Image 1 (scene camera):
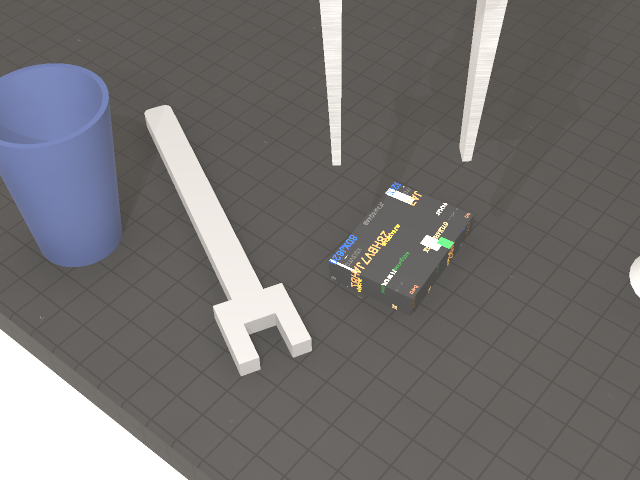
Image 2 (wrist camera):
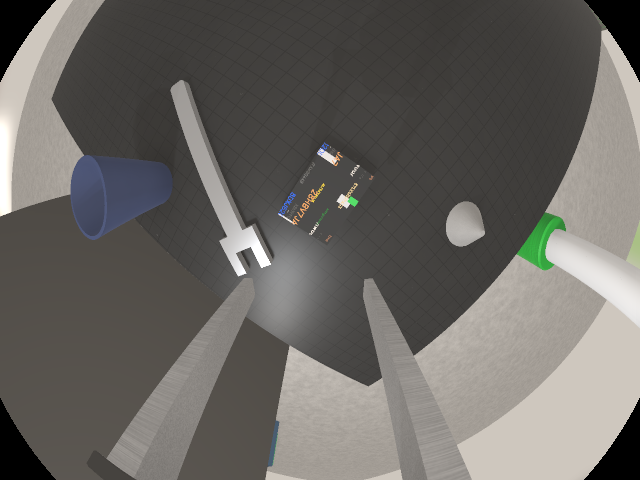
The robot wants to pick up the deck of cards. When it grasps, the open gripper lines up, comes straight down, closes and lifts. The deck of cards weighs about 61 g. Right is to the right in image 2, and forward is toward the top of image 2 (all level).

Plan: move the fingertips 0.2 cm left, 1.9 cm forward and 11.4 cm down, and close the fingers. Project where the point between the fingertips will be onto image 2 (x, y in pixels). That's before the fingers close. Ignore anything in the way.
[313, 213]

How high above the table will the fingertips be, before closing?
0.4 cm

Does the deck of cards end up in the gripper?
No.
